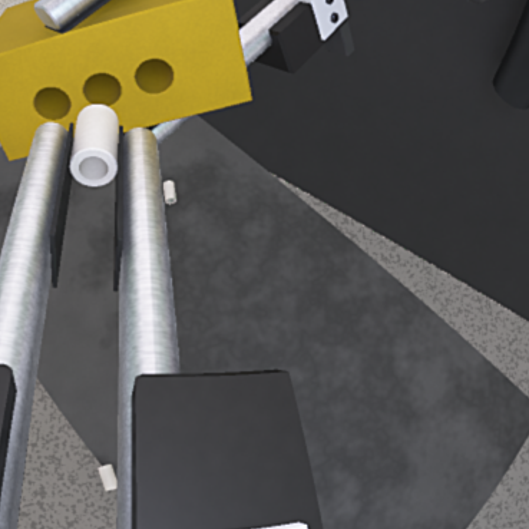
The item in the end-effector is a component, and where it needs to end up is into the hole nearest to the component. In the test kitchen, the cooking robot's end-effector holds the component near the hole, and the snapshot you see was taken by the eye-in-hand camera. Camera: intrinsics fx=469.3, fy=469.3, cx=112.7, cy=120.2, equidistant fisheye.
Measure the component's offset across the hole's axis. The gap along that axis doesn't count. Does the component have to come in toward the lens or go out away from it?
in
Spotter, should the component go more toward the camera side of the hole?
Yes
